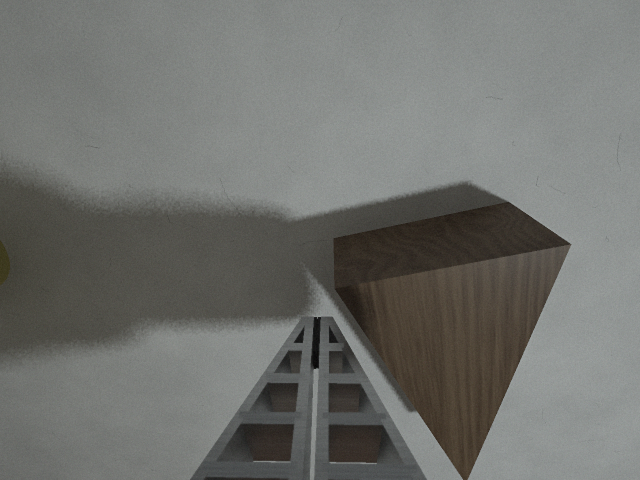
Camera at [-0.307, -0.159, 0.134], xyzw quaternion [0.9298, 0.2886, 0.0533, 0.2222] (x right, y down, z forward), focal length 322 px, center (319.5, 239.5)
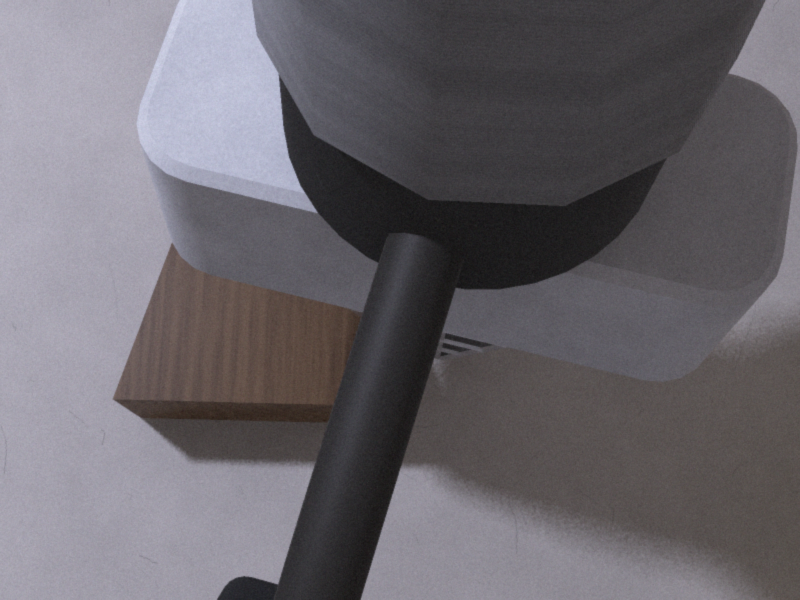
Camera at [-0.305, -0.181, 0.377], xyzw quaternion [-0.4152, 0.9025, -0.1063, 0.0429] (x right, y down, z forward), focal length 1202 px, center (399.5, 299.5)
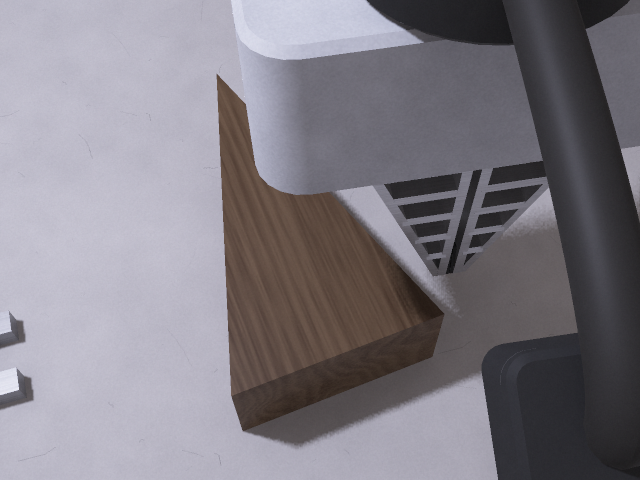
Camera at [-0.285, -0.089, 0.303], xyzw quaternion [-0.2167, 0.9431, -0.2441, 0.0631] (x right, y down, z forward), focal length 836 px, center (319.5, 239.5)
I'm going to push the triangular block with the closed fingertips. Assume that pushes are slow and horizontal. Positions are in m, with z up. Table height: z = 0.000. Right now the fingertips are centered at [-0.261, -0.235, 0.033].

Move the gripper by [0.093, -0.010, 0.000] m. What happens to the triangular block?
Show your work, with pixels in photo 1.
The push goes from [317, 325] to [466, 426].
In photo 1, it goes mostly right.
The center of mass is at [439, 325]. Projected to the push's height, it's at [449, 347].
The push's line passes below the center of mass.
Pushing right, below the center of mass, turns it counterclockwise.
Answer: It slides, and turns counterclockwise by about 15° (seen from above).

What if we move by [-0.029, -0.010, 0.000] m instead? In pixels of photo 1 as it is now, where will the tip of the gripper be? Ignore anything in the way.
[243, 308]

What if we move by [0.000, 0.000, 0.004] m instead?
[317, 333]
